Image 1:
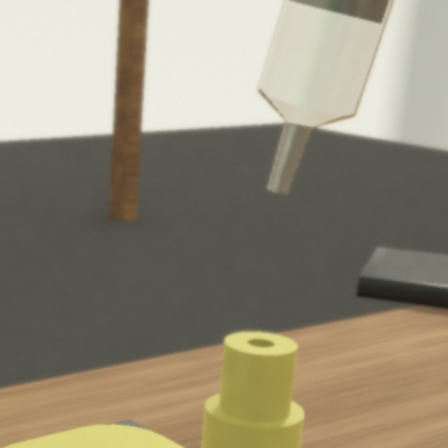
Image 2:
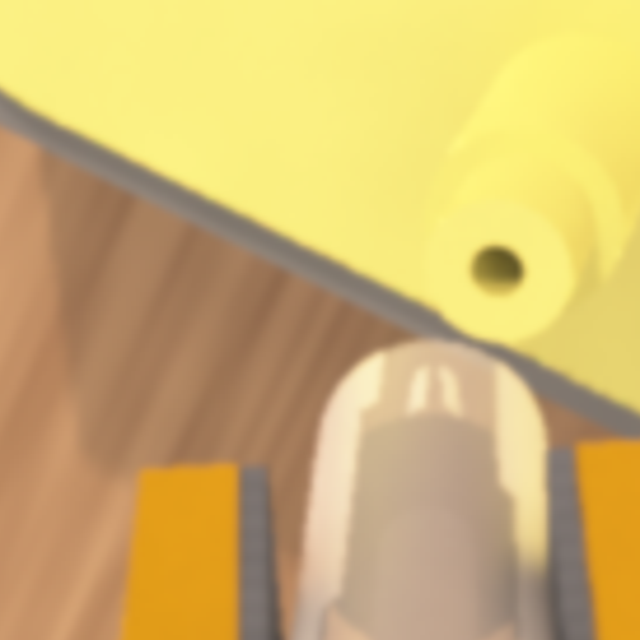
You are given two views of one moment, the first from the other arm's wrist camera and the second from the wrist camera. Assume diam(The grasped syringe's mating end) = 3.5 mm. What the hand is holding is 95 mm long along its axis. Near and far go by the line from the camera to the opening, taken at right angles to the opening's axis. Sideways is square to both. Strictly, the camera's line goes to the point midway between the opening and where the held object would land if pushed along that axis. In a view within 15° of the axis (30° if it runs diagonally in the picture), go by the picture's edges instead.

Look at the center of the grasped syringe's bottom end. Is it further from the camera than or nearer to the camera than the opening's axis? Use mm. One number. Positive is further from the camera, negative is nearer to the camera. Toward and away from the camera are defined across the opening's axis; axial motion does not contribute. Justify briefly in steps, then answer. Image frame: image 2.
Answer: Image 2: tip at (434, 386), opening at (497, 271)
Image 1: tip at (277, 191), opening at (260, 343)
Let g be the gap along the axis, d the offset away from image 2's camera, and s the offset to the right in image 2
s ≈ 0.1 mm
In image 2 it looks 8.2 mm out along the axis: 0.38 g + 0.92 d = 8.2
In image 1 it looks 20.7 mm out along the axis: 0.95 g - 0.22 d - 0.22 s = 20.7
Solving: g = 21.8 mm, d = -0.1 mm
Answer: -0.1
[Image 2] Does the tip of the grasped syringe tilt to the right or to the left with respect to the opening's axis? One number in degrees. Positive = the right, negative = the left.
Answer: -8
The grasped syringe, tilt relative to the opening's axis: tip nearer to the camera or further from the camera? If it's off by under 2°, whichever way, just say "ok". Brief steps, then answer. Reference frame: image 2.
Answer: Tip at (434, 386)
30 mm back along its center line: (427, 553)
If it were straight, that would be at (324, 587)
The difference has a component of 74.0 px nearer to the camera
At about 16.07 px/mm, that's 74.0 / 16.07 = 4.6 mm
Its tail end leans asin(4.6 / 30) = 9° that way, so its tip points further from the camera
Answer: Further
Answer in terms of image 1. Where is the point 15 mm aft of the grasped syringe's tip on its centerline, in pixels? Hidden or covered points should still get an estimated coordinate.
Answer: (312, 81)
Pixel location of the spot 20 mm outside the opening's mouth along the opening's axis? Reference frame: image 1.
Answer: (275, 204)
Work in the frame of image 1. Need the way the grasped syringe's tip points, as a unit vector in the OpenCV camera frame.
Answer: [-0.23, 0.90, 0.37]
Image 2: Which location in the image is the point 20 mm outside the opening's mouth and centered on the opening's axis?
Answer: (438, 377)
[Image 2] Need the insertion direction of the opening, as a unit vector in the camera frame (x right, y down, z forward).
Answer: [0.24, -0.43, 0.87]
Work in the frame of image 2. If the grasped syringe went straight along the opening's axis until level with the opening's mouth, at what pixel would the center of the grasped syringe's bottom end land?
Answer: (499, 269)
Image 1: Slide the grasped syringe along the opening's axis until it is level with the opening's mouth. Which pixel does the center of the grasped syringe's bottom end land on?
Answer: (261, 343)
